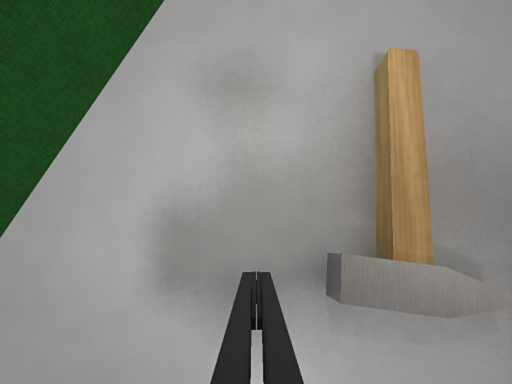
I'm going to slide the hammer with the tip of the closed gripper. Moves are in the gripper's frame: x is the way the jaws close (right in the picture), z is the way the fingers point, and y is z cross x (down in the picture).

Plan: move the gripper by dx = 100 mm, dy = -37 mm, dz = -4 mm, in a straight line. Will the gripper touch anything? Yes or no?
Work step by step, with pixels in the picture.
Path of the gripper's tip: (256, 276) to (453, 220)
Height above the table: 22 mm to 45 mm
Nothing is in the way.
Answer: No
